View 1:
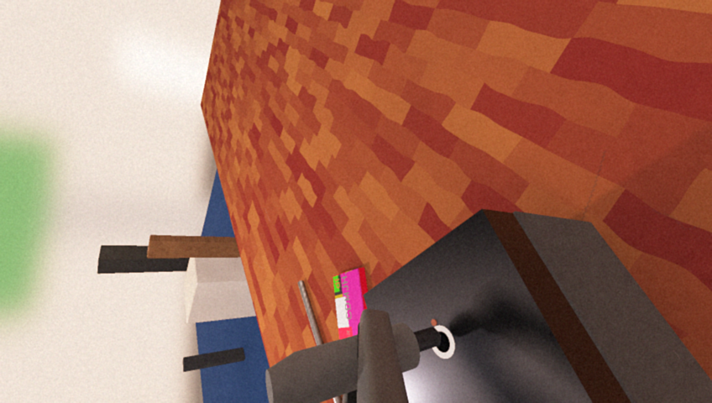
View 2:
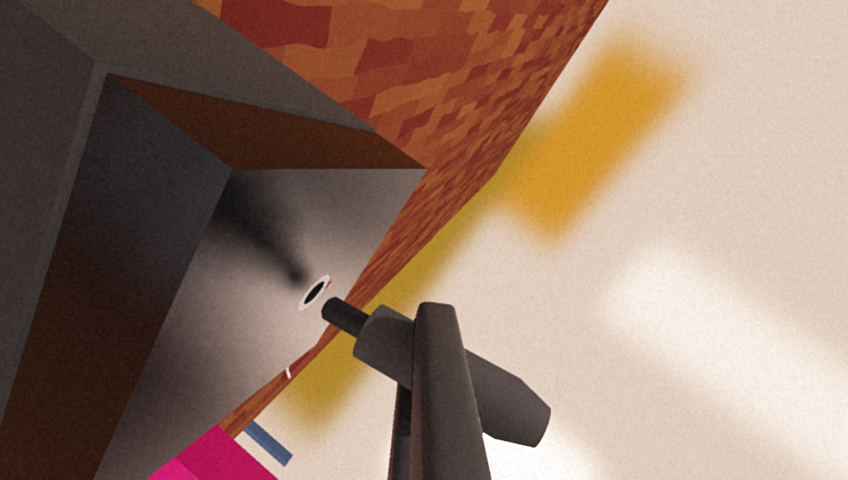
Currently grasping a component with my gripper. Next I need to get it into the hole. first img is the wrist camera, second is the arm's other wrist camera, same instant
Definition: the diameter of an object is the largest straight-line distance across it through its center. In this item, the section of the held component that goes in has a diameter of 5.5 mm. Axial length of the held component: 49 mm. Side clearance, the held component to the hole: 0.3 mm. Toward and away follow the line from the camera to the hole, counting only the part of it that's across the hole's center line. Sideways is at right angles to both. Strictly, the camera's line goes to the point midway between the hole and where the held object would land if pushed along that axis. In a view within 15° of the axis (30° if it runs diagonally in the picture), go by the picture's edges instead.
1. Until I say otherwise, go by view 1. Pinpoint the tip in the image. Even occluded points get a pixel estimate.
(436, 335)
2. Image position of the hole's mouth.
(441, 341)
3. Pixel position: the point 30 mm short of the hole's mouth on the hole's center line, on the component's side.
(363, 360)
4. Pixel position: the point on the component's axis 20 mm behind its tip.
(379, 353)
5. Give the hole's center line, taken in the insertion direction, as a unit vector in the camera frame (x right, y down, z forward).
[0.81, 0.09, 0.57]
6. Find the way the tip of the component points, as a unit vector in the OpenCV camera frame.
[0.89, -0.05, 0.45]
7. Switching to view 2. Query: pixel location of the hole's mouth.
(314, 292)
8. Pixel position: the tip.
(326, 306)
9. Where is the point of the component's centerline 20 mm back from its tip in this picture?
(406, 351)
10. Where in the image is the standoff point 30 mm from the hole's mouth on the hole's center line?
(426, 382)
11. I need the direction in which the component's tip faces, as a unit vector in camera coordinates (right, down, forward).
[-0.88, -0.42, 0.22]
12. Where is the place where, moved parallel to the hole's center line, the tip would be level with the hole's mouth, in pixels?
(314, 296)
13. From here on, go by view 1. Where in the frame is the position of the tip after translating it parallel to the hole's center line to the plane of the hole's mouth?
(443, 334)
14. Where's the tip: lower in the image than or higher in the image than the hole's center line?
higher
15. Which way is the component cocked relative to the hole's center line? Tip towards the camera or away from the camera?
towards
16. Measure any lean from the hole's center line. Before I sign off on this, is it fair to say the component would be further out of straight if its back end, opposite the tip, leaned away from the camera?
Yes
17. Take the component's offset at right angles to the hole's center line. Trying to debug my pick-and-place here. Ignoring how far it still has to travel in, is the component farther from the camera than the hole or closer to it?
Closer
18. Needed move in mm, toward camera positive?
-1.6 mm
